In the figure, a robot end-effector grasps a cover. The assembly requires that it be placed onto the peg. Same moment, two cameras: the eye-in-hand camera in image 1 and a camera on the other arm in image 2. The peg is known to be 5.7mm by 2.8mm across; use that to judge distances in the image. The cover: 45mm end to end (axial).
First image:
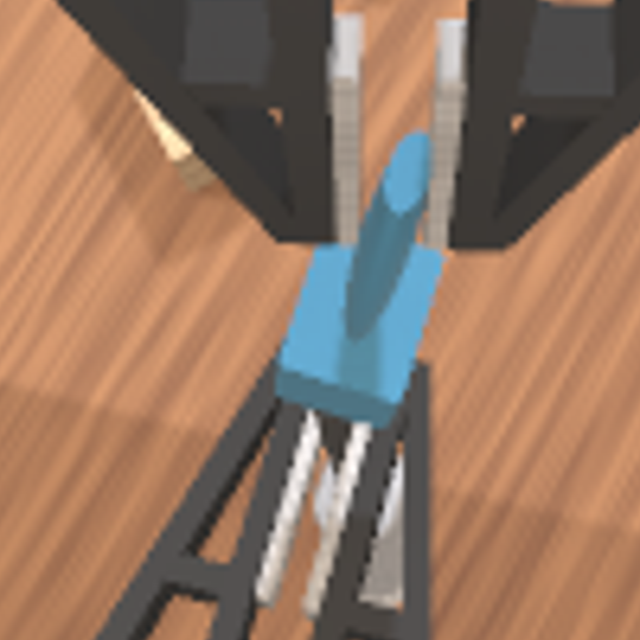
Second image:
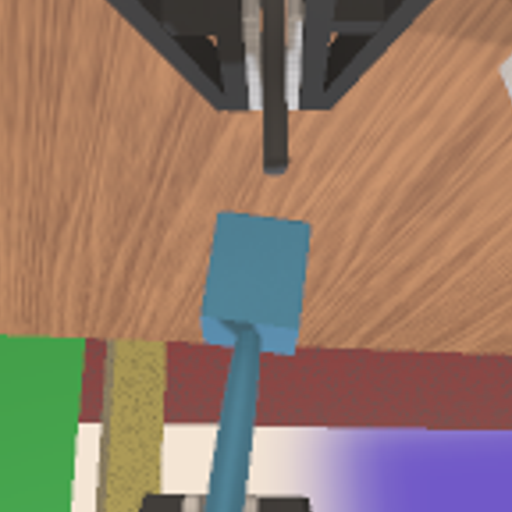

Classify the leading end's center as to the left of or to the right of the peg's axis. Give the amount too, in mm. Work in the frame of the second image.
1.6 mm left
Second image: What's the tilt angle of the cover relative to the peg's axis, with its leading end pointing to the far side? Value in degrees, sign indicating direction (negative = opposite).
0.8
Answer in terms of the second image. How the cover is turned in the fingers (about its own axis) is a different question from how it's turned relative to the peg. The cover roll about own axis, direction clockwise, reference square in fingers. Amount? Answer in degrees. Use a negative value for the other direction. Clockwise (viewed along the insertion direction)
14.6
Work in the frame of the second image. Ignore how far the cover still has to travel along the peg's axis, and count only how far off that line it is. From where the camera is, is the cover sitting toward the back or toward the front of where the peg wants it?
back
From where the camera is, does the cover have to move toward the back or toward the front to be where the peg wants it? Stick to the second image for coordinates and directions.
front
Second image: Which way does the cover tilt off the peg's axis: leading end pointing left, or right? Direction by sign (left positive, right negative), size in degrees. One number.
-8.8
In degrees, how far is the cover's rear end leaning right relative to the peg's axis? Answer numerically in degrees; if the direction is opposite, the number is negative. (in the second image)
-8.8
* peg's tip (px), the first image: (332, 389)
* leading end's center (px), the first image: (351, 343)
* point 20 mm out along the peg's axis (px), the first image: (313, 324)
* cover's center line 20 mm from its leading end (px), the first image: (372, 281)
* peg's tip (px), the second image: (276, 166)
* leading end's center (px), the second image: (263, 234)
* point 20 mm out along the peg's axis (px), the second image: (280, 338)
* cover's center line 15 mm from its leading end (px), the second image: (245, 365)
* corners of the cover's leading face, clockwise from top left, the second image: (217, 209), (312, 221), (305, 258), (220, 246)
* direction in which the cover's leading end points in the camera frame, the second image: [0.13, -0.87, 0.47]
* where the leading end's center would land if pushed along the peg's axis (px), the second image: (262, 175)
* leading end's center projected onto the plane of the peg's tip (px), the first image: (356, 366)
